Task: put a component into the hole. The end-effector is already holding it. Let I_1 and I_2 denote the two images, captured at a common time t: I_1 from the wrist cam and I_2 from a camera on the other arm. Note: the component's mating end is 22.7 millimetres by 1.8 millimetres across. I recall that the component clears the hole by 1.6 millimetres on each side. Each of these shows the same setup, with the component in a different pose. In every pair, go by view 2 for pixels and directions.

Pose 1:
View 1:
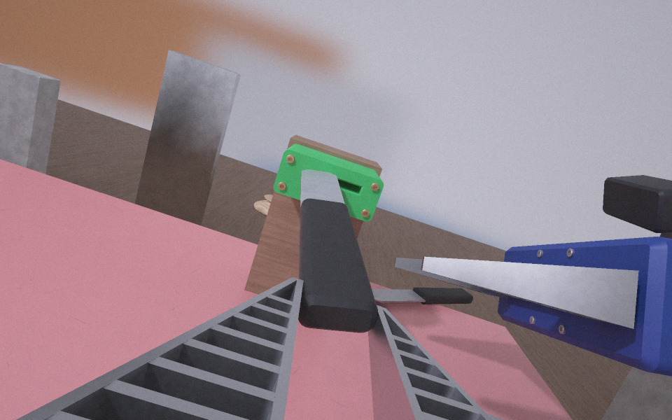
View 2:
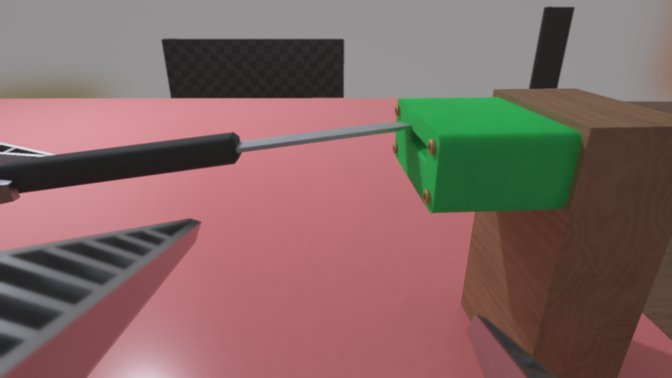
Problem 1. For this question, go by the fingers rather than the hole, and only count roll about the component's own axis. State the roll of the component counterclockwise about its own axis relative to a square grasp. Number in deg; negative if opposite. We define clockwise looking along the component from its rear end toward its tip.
10

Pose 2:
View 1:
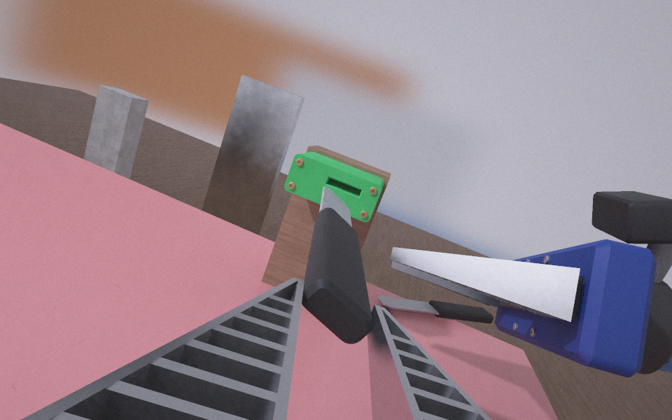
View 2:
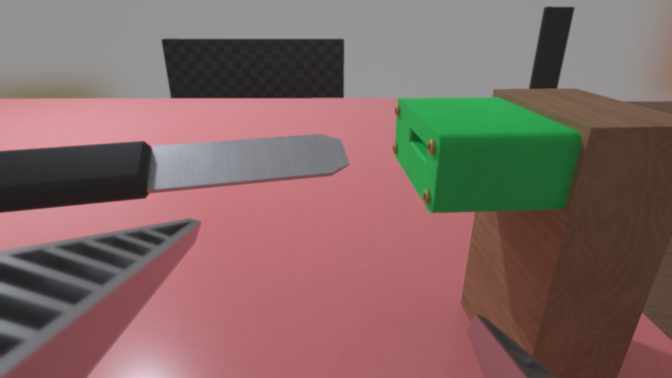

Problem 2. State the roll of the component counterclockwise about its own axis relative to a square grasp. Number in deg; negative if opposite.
-25
